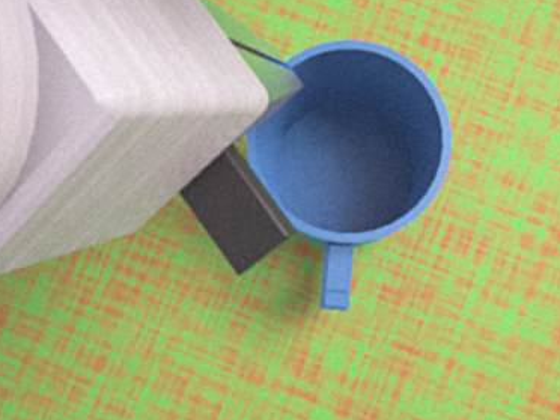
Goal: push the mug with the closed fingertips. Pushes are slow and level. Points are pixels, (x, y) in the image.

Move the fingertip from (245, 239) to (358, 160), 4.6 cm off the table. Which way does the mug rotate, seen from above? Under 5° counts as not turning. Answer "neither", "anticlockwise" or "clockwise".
neither
